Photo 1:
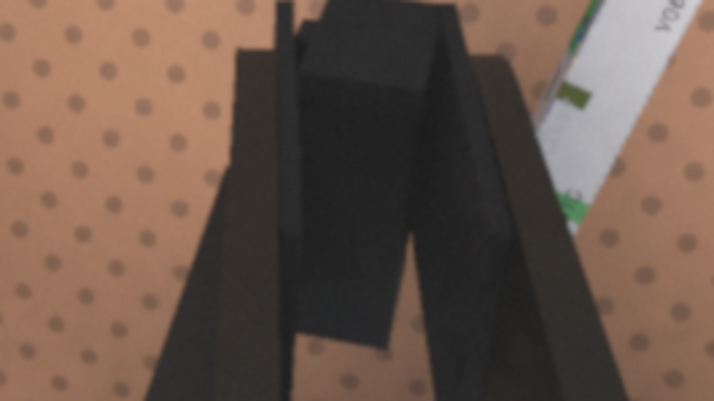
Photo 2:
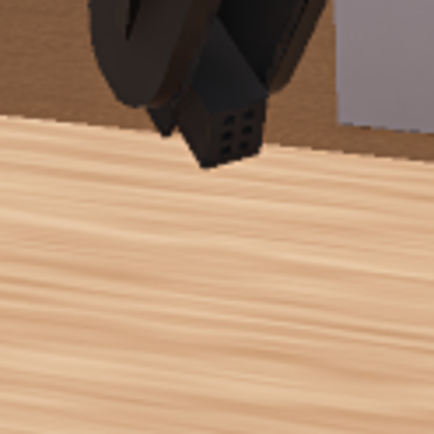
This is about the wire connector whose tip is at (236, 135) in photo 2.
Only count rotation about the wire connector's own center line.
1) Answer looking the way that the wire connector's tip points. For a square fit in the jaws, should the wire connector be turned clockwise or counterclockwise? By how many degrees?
Counterclockwise, 13.0°
